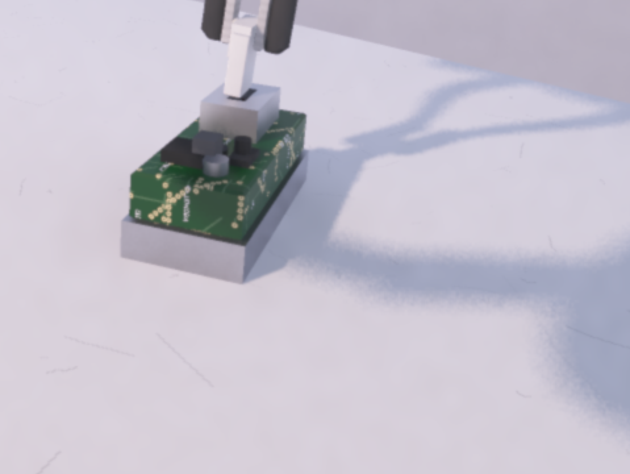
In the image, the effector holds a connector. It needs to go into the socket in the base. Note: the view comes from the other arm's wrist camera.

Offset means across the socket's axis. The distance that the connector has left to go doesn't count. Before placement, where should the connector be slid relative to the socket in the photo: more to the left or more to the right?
It should be slid more to the right.

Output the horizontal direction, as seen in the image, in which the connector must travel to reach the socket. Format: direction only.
right

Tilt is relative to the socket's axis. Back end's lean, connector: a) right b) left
a

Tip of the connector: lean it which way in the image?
Right

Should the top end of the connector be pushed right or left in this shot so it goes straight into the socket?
Left.
